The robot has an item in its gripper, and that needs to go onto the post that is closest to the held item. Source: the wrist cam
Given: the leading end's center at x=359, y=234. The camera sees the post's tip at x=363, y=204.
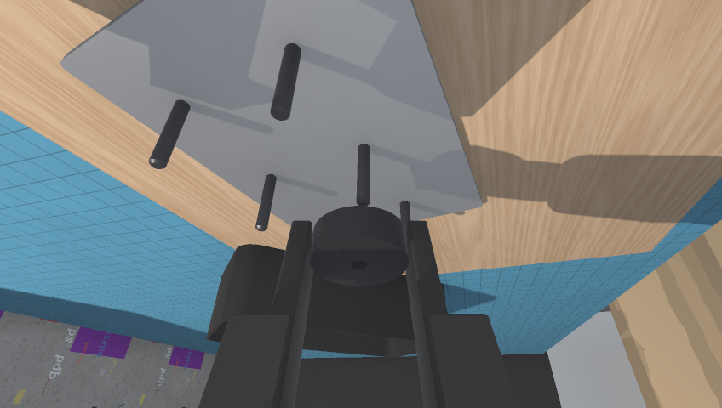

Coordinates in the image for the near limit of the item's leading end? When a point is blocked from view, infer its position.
x=359, y=205

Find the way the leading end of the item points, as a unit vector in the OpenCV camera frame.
[0.00, -0.77, 0.63]

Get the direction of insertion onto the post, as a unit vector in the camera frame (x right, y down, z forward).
[0.02, -0.85, 0.52]

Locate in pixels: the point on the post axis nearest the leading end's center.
x=362, y=236

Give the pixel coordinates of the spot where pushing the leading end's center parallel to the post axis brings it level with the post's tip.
x=360, y=201

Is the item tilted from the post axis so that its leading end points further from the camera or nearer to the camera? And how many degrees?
8° further

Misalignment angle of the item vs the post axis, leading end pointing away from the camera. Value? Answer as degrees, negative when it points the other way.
8

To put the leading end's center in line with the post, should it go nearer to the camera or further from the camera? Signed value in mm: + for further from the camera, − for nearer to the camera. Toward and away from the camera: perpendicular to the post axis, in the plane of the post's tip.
2.8
